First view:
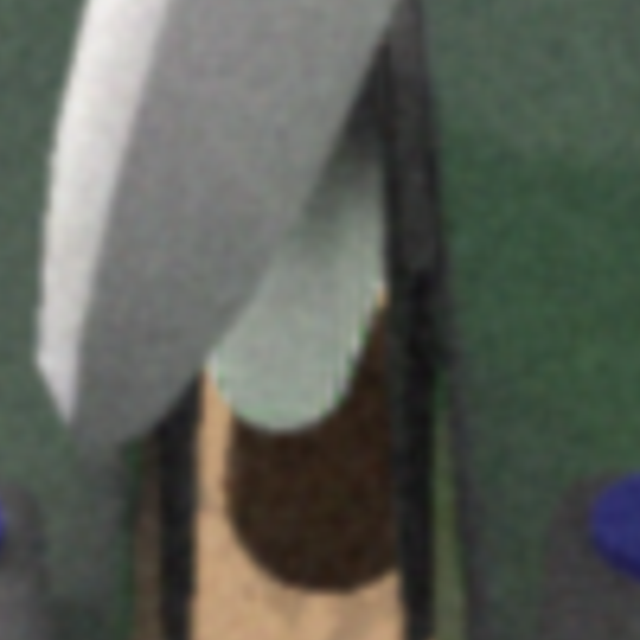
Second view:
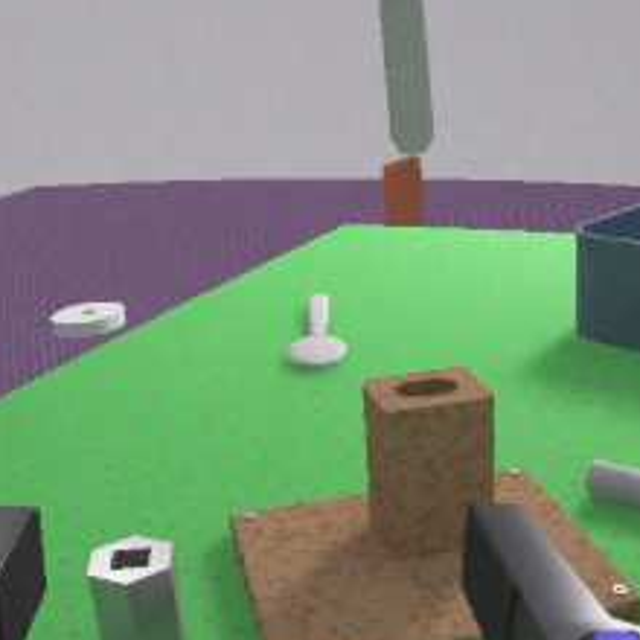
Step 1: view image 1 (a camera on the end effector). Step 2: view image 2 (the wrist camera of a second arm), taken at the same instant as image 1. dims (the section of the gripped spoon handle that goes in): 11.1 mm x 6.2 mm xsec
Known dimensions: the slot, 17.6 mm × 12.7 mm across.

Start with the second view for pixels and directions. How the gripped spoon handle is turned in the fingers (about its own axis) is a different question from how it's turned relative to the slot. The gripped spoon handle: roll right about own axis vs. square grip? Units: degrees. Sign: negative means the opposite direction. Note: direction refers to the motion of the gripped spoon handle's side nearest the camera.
-21
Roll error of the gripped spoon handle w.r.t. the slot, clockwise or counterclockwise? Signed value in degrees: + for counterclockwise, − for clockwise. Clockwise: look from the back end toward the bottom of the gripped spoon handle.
-14
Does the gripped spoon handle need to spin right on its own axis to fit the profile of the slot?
Yes
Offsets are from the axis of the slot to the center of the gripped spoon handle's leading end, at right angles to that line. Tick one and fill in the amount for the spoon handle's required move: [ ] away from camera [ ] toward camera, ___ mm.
Toward camera, 2 mm
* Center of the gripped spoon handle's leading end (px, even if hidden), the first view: (300,314)
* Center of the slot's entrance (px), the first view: (332,445)
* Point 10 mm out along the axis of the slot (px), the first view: (333,431)
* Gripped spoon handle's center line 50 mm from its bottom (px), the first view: (298,146)
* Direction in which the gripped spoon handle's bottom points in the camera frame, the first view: [0.01, 0.28, 0.96]
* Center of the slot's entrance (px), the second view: (426,387)
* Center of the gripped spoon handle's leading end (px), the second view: (413,152)
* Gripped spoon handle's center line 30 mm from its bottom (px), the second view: (404,35)
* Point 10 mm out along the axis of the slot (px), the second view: (425,352)
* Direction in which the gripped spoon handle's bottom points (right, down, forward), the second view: [0.11, 0.91, 0.39]
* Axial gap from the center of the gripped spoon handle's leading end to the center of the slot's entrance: 6.3 cm
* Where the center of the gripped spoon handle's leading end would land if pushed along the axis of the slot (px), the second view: (426,385)
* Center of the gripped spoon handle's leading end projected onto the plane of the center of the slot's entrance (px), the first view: (300,434)
